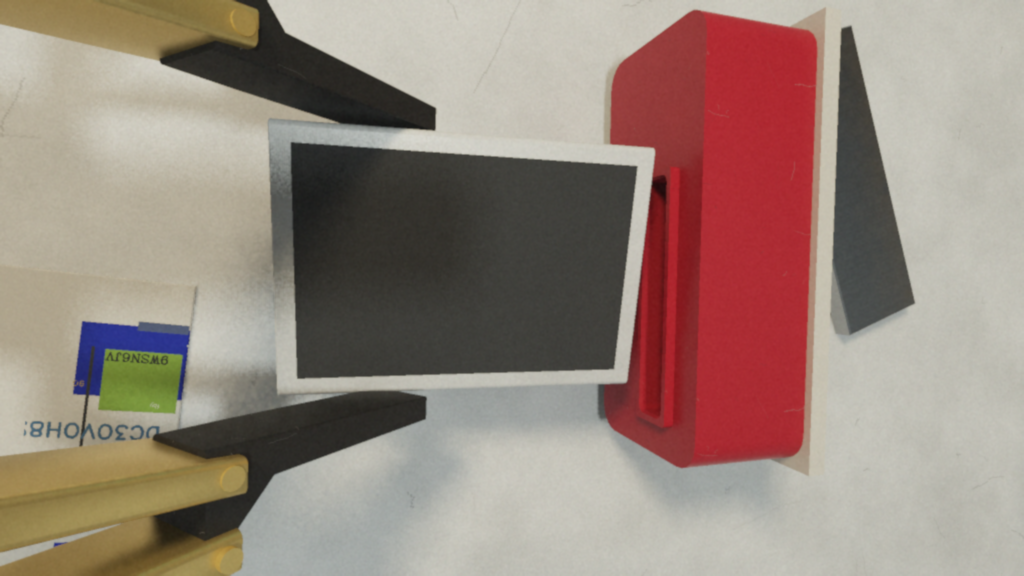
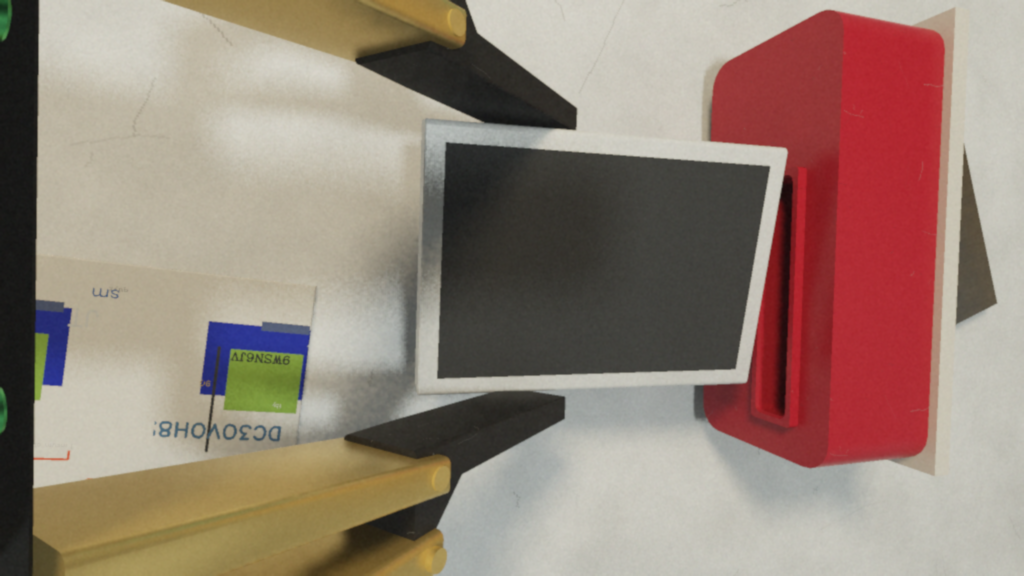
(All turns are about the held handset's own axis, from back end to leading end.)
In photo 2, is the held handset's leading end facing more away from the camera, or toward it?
away
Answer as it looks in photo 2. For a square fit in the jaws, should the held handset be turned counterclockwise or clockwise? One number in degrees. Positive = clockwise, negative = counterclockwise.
-12
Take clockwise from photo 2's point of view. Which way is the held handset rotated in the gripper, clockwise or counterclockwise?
clockwise
